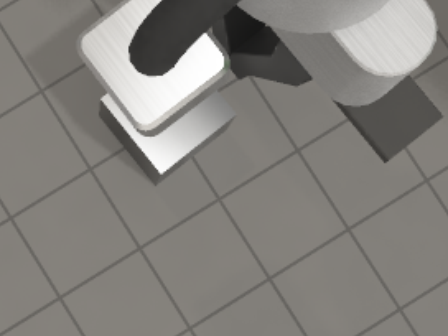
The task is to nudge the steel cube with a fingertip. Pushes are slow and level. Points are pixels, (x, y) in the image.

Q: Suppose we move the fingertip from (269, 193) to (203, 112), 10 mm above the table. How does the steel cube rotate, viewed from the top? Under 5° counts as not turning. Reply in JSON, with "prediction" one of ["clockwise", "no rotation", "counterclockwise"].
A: {"prediction": "counterclockwise"}

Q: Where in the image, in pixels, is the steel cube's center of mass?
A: (165, 115)

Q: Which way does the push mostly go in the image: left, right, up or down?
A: up
